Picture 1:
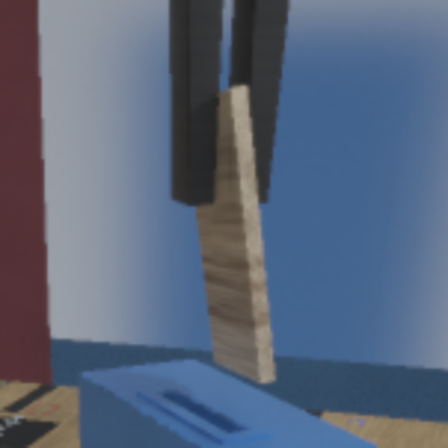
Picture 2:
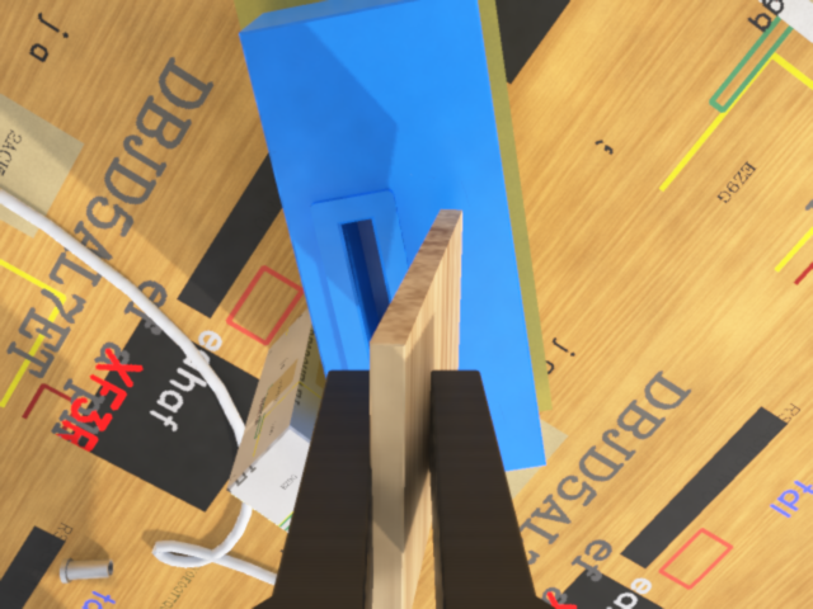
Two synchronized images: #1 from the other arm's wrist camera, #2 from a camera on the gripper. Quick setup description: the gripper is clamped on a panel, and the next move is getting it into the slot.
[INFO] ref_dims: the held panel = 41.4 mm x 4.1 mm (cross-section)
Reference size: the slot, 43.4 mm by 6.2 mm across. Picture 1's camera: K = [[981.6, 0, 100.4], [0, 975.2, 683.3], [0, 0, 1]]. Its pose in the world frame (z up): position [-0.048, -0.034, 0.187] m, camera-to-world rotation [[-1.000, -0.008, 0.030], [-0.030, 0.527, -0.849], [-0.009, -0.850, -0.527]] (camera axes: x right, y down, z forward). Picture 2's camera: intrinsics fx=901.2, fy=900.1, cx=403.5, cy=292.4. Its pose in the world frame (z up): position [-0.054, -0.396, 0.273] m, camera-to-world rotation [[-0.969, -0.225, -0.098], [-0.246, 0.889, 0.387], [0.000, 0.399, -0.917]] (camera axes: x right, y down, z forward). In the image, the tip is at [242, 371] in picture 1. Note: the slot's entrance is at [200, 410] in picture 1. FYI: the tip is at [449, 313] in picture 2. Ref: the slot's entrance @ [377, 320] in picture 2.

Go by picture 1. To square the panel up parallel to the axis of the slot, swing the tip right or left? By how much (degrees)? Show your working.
Tip at [242, 371]
50 mm back along its center line: [221, 183]
If it were straight, that would be at [255, 180]
The difference has a component of 33.4 px left
At about 3.78 px/mm, that's 33.4 / 3.78 = 8.8 mm
Its rear end leans asin(8.8 / 50) = 10° that way, so its tip points right
=> 10° left
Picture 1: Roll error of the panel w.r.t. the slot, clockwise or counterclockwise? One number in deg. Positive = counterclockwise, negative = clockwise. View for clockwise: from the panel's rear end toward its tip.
-11
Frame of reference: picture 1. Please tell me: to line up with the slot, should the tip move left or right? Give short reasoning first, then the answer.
Tip at [242, 371], slot at [200, 410]
Gap along the axis ≈ 8.8 mm
Pushed straight in, it lands at [240, 401]
Its miss has a component of 39.5 px right
Scale that way ≈ 3.44 px/mm
Offset = 39.5 / 3.44 = 11.5 mm
=> Left
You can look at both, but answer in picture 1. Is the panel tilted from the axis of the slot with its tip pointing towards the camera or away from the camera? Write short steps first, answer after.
If it were straight, the panel would be seen about 76° from end-on
It's seen about 78° from end-on
Its rear end leans 78 - 76 = 2° away from the camera, so its tip points towards the camera
=> Towards
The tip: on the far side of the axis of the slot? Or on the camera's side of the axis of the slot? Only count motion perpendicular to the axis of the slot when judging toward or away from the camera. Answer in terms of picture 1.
Far side
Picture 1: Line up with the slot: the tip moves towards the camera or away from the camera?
Towards
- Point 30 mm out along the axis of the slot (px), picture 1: [205, 301]
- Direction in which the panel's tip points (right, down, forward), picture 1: [0.18, 0.87, 0.47]
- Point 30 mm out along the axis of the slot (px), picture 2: [373, 393]
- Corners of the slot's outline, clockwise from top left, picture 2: [340, 225], [371, 219], [411, 408], [383, 412]
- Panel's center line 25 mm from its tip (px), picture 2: [433, 361]
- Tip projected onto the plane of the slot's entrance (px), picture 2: [447, 295]
